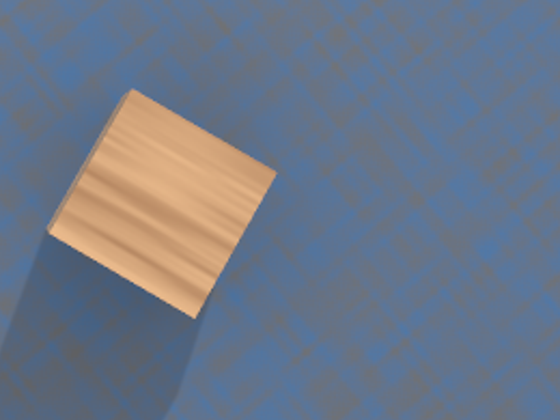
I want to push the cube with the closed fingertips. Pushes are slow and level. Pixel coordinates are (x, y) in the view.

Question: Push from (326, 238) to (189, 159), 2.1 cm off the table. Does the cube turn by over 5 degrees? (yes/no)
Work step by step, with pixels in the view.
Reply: In the view, it goes mostly left.
The center of mass is at (156, 201).
The push's line passes above the center of mass.
Pushing left, above the center of mass, turns it counterclockwise.
Answer: yes
